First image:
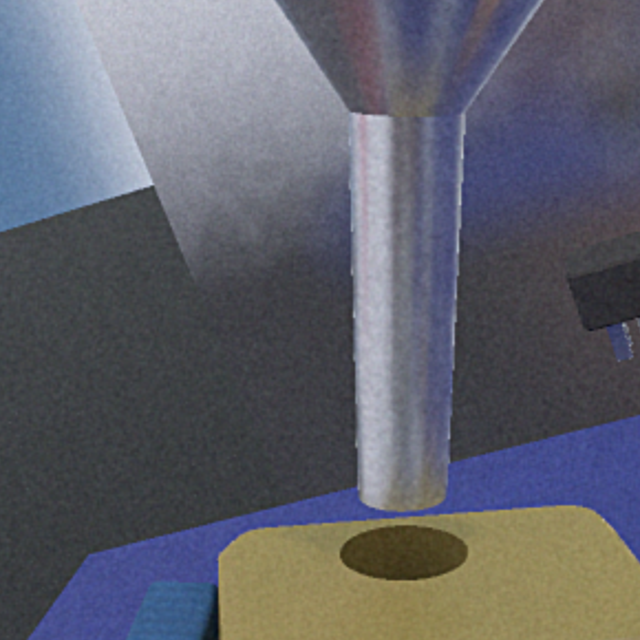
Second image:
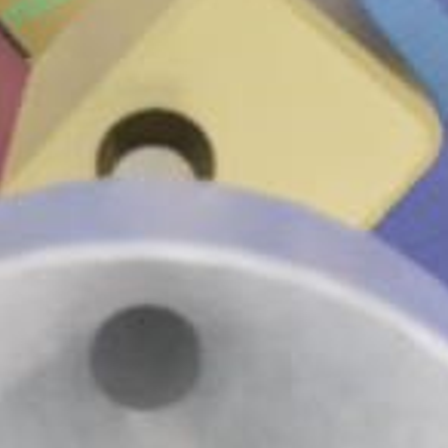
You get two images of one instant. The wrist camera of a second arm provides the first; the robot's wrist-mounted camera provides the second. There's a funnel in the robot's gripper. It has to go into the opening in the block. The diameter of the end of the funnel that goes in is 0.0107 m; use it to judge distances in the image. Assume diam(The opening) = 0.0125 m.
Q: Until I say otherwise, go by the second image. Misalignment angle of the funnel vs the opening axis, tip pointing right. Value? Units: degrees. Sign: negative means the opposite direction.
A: 0.0
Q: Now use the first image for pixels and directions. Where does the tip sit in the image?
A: [402, 493]
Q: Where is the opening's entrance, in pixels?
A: [404, 551]
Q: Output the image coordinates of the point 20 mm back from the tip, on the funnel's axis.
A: [404, 292]
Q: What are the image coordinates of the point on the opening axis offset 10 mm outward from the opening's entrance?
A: [405, 453]
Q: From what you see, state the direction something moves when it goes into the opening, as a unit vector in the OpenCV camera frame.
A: [-0.02, 0.99, 0.16]
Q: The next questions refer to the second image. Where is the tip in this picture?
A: [152, 188]
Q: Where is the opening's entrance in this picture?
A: [155, 166]
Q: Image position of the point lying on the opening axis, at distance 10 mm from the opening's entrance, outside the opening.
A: [154, 201]
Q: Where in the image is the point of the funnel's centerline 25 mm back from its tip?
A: [148, 293]
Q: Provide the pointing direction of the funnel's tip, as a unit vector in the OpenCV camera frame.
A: [-0.05, -0.17, 0.98]
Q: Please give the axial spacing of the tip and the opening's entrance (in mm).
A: 6
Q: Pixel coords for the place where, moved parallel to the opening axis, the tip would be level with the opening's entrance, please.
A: [153, 167]
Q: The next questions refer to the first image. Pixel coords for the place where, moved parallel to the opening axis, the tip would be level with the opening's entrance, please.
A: [402, 551]
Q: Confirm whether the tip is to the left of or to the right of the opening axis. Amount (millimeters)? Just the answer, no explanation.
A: 0 mm
